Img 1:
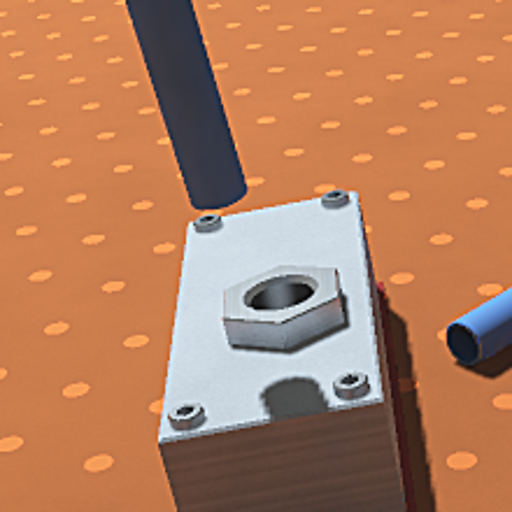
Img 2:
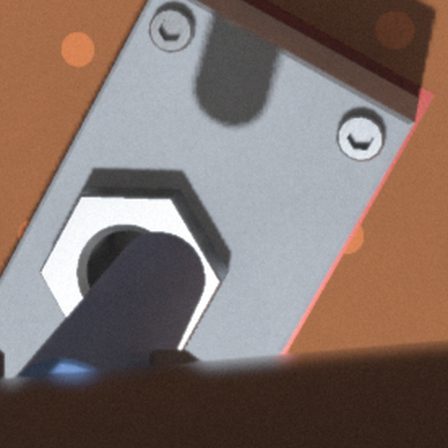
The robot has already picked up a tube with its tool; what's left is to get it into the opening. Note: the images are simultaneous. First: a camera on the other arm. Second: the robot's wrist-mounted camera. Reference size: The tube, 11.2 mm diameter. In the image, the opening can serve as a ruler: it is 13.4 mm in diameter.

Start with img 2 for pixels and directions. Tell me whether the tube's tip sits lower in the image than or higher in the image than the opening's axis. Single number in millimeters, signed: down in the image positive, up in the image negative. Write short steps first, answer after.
Leading end at (161, 276), opening at (128, 277)
Gap along the axis ≈ 28.5 mm
Pushed straight in, it lands at (203, 224)
Its miss has a component of 58.2 px up in the image
Scale that way ≈ 6.81 px/mm
Offset = 58.2 / 6.81 = 8.5 mm
=> -8.5
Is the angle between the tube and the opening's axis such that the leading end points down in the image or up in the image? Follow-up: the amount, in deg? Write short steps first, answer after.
Leading end at (161, 276)
30 mm back along its center line: (121, 338)
If it were straight, that would be at (98, 354)
The difference has a component of 17.0 px up in the image
At about 9.79 px/mm, that's 17.0 / 9.79 = 1.7 mm
Its back end leans asin(1.7 / 30) = 3° that way, so its leading end points down in the image
=> Down, 3°
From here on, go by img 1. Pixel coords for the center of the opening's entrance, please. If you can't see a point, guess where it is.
(280, 292)
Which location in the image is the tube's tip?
(219, 195)
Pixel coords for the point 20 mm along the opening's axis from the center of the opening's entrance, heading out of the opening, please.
(259, 204)
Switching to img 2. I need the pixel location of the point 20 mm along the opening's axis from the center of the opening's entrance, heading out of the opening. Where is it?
(92, 316)
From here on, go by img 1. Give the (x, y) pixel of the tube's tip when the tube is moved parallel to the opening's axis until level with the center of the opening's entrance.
(251, 326)
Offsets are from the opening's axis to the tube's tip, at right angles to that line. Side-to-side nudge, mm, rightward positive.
7.2 mm
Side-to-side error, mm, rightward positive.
-7.2 mm
